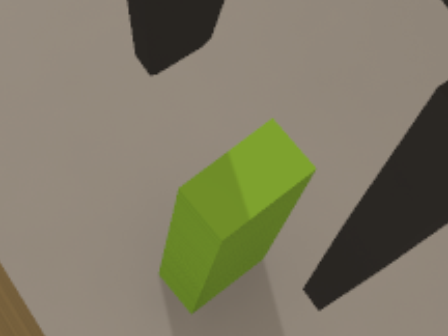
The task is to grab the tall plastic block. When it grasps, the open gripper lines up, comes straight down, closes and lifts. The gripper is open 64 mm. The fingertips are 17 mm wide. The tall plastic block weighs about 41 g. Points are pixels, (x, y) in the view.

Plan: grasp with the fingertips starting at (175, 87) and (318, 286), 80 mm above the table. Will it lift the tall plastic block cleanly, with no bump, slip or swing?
Yes.
